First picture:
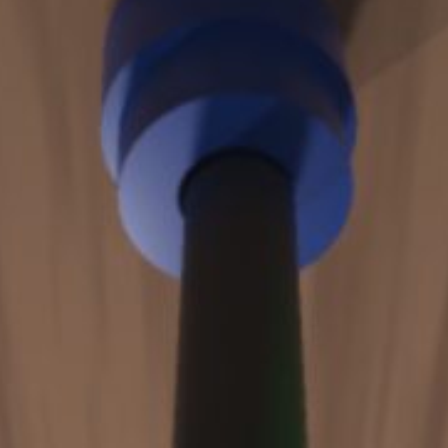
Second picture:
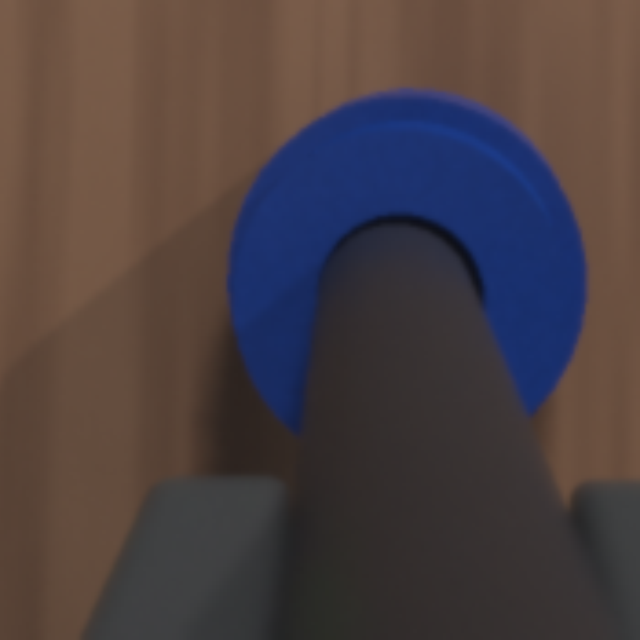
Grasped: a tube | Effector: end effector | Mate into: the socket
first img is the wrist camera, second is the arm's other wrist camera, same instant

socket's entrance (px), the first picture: [236, 197]
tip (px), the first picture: [240, 204]
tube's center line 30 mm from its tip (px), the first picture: [240, 393]
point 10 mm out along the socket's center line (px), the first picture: [242, 252]
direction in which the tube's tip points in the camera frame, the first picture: [0.00, -0.67, 0.74]
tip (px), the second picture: [395, 304]
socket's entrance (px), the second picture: [400, 300]
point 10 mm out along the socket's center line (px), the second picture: [395, 320]
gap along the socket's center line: 0.002 m
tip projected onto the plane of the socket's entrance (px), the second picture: [396, 301]
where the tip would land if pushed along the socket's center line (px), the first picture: [239, 196]
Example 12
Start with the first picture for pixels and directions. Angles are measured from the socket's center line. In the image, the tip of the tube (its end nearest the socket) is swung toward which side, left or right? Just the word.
right
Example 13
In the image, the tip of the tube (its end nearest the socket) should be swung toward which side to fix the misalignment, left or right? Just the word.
left
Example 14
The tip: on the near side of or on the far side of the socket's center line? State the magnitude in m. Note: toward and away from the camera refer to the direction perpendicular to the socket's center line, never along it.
0.000 m
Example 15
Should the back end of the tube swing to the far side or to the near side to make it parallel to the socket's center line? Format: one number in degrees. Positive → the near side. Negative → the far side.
-1
